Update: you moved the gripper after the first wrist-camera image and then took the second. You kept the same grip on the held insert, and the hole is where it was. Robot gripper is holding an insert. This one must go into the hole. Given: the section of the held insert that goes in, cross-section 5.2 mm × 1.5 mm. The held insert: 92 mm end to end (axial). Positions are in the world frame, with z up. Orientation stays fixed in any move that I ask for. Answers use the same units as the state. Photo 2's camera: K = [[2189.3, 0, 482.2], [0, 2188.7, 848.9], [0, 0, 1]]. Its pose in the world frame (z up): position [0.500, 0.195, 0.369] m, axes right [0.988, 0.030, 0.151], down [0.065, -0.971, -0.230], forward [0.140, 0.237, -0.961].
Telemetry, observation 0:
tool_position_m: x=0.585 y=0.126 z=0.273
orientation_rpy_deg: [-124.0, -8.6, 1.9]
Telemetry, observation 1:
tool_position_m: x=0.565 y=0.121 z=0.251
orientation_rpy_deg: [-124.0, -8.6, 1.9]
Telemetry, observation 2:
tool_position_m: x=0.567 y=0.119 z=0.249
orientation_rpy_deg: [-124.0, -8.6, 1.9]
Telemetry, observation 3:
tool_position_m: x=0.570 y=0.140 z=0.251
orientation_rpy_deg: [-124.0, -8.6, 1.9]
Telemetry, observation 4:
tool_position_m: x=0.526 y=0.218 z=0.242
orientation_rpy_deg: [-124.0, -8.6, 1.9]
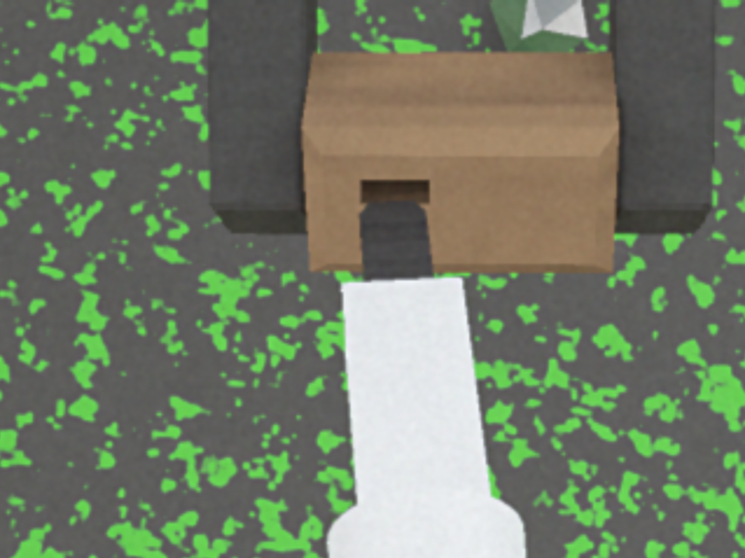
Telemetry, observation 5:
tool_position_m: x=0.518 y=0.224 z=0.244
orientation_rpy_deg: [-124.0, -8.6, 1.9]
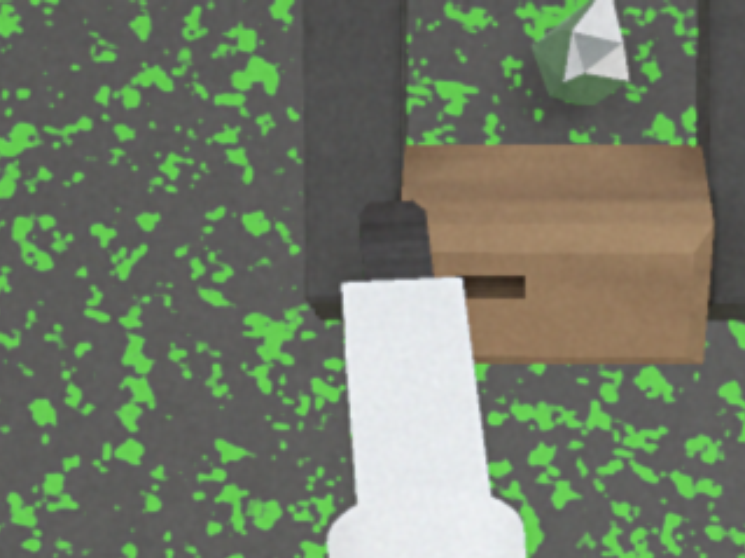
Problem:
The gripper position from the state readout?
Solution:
x=0.518 y=0.224 z=0.244
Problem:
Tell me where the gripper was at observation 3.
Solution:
x=0.570 y=0.140 z=0.251
